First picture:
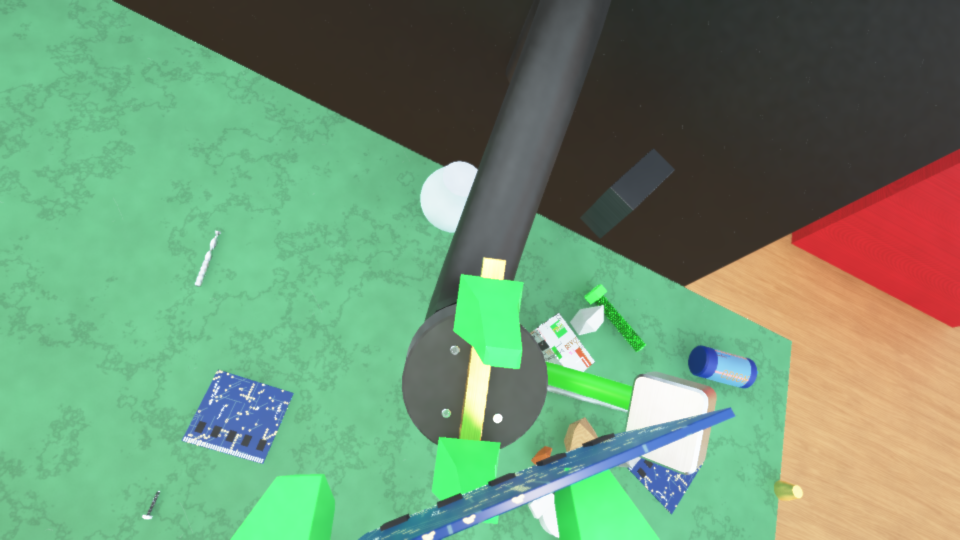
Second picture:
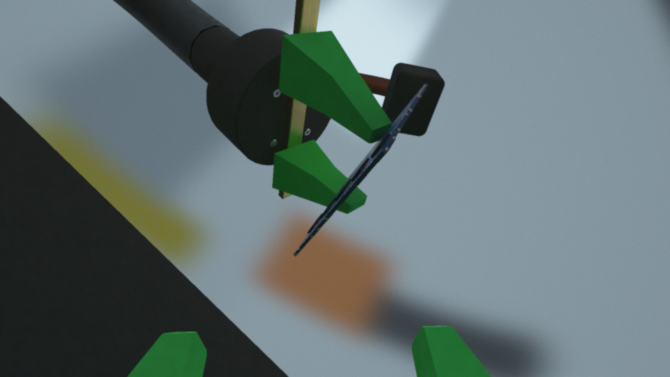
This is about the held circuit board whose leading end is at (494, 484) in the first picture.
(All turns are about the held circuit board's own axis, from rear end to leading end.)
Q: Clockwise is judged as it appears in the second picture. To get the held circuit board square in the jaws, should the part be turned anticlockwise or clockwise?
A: anticlockwise

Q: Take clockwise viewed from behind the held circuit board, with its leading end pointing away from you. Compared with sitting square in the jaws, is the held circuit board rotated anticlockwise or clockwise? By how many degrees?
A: anticlockwise, 19 degrees

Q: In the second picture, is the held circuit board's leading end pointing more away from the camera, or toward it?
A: toward

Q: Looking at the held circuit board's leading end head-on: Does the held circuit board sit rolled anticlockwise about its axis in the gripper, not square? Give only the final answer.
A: no

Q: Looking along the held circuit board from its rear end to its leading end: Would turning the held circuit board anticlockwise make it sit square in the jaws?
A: no
